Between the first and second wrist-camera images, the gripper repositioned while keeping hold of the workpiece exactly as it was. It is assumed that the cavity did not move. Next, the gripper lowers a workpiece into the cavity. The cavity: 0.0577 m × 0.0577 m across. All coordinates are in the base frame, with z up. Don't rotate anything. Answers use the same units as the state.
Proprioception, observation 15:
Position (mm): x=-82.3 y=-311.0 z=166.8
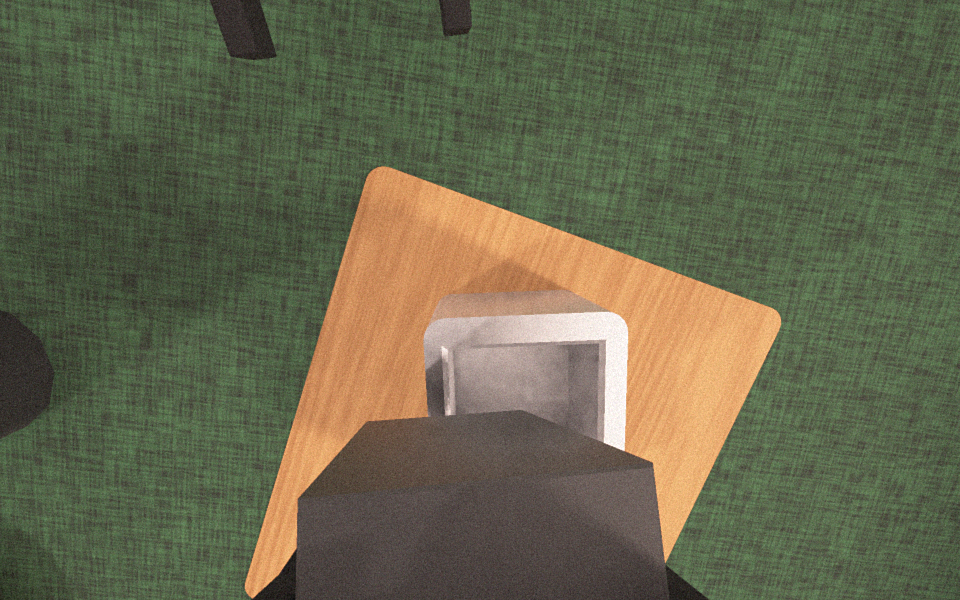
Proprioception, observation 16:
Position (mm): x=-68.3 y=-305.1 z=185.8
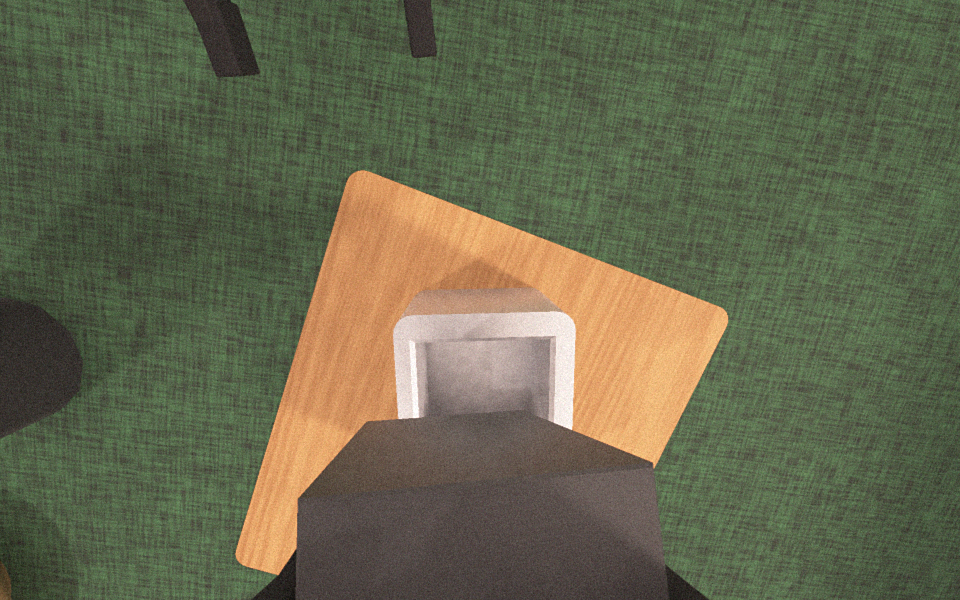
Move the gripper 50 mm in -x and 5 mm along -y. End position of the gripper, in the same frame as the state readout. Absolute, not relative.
x=-118.3 y=-310.1 z=185.8
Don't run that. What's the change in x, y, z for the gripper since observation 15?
x=14.0 y=5.9 z=19.0
